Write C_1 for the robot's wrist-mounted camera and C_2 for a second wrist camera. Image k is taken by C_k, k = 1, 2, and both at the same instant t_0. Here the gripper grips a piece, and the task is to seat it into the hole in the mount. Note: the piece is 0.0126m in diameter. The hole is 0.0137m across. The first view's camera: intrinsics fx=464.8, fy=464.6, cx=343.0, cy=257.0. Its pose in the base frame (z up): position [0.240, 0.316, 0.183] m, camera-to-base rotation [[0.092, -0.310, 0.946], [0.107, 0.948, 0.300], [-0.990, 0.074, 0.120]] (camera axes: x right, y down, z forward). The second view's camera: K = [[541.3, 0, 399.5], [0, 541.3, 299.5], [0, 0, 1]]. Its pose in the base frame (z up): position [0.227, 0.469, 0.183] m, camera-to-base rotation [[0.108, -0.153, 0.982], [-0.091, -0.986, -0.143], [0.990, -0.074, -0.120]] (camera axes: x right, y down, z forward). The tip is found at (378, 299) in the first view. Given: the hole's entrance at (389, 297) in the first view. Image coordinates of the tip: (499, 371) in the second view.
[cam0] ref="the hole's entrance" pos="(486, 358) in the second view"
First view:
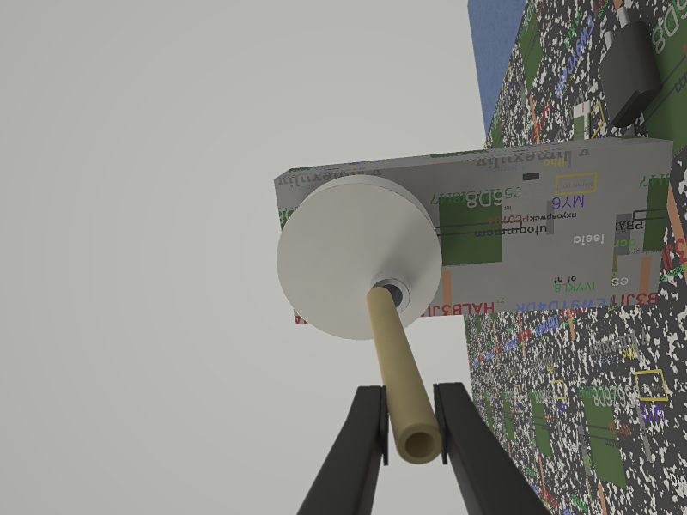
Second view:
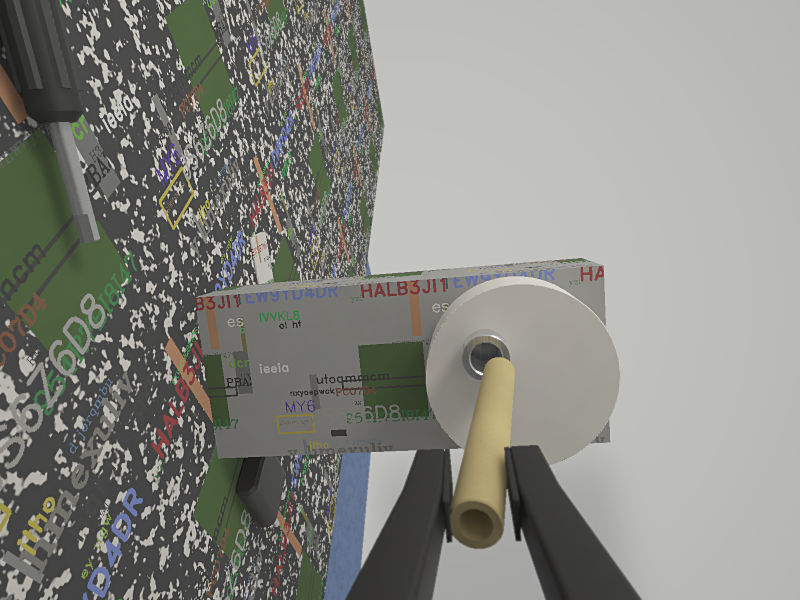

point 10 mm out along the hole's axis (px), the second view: (487, 364)
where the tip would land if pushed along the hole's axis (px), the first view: (379, 291)
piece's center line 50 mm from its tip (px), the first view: (392, 345)
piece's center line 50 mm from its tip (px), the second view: (491, 421)

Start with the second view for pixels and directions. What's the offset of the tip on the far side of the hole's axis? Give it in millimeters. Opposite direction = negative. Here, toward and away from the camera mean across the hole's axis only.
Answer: 4.0

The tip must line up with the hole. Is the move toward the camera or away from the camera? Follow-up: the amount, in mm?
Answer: toward, 4.0 mm
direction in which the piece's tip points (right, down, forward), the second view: [0.23, -0.19, 0.95]
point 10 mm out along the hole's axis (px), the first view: (389, 305)

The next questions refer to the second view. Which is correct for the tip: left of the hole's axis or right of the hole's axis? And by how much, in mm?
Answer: right, 4.1 mm

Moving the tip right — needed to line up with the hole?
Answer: no
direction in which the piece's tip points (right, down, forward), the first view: [-0.03, -0.27, 0.96]

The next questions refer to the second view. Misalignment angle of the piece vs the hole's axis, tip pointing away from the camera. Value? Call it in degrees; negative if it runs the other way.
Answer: -1

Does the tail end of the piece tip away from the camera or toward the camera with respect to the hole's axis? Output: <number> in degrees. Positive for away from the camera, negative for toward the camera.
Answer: 1

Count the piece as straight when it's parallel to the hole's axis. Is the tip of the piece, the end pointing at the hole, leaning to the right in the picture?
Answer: Yes

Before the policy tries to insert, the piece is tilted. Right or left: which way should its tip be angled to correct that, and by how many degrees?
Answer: Left, 7 degrees

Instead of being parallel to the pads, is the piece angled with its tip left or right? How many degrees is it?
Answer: right, 7°
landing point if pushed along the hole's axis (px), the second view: (497, 365)

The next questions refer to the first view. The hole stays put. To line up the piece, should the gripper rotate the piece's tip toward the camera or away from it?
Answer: Rotate the tip 3° toward the camera.

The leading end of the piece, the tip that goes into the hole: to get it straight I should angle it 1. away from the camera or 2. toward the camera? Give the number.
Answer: 2
